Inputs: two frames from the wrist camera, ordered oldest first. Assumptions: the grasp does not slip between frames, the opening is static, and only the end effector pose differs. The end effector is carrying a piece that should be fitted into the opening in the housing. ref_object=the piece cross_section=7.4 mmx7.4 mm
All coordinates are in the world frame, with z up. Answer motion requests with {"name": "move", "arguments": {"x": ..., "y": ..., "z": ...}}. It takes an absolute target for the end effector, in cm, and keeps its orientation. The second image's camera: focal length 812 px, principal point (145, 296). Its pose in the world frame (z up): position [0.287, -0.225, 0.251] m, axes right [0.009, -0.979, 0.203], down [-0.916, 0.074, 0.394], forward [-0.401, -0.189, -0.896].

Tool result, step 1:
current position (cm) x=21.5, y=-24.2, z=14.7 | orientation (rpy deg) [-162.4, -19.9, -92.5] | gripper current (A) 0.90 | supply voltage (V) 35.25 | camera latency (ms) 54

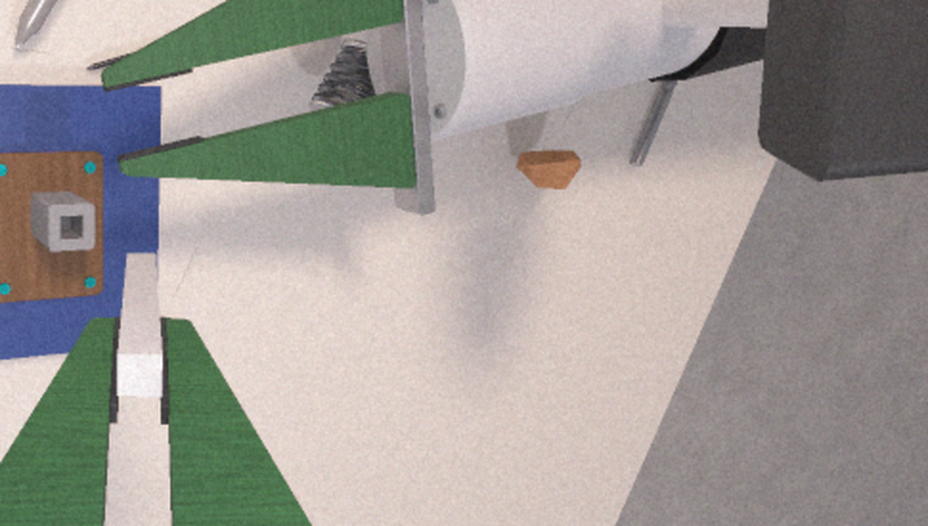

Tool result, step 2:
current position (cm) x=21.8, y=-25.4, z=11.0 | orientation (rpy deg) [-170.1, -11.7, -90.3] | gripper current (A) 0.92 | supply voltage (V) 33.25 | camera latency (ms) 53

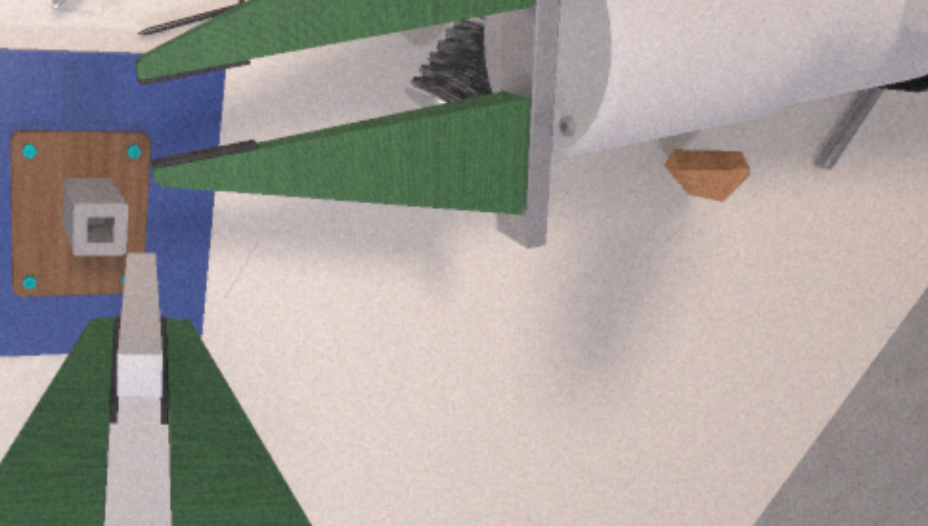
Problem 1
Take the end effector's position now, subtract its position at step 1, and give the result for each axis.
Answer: x=0.3, y=-1.2, z=-3.7
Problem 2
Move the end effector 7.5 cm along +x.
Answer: {"name": "move", "arguments": {"x": 29.3, "y": -25.4, "z": 11.0}}
